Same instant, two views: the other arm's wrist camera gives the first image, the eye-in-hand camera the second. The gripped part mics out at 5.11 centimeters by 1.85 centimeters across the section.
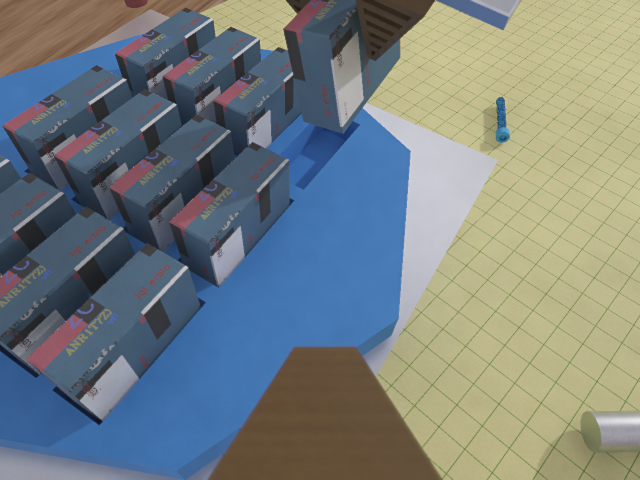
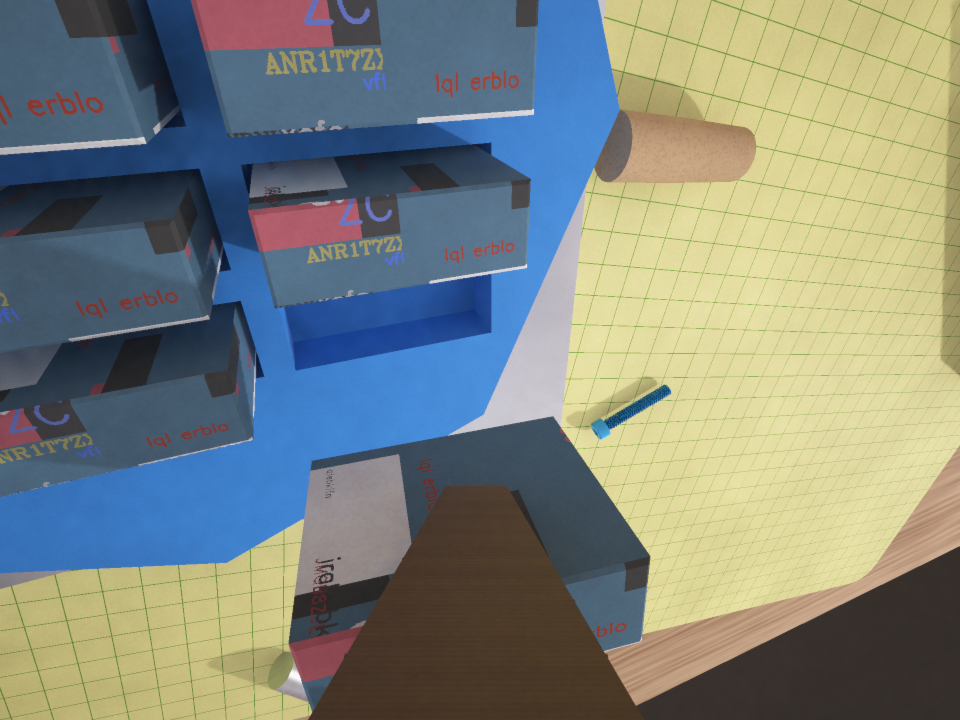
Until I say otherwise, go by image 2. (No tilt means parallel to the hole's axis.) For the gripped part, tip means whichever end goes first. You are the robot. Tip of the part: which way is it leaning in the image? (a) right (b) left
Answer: a

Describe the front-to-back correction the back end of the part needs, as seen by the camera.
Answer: Leaning away from the camera

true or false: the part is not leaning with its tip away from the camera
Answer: false

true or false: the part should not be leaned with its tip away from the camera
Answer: true

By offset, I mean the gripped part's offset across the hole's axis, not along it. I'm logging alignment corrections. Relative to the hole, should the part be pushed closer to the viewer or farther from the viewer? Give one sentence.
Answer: It should be pushed closer to the viewer.

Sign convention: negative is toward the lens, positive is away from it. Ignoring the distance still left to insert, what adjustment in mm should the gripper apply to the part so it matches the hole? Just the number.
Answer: -16.7

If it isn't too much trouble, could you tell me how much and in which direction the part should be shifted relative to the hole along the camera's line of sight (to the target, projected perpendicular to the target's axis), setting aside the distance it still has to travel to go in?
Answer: 16.7 mm toward the camera
